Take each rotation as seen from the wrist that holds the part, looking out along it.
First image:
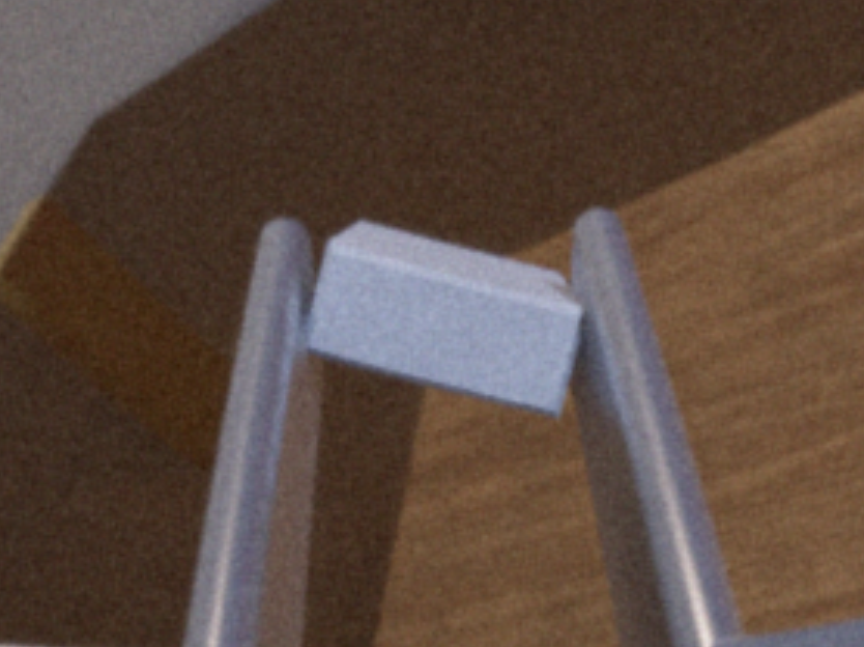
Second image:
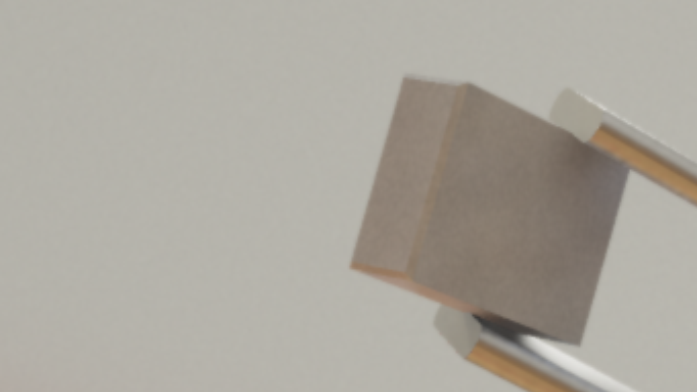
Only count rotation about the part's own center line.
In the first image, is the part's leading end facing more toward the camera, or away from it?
Away
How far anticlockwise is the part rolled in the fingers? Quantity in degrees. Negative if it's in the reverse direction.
-16.6
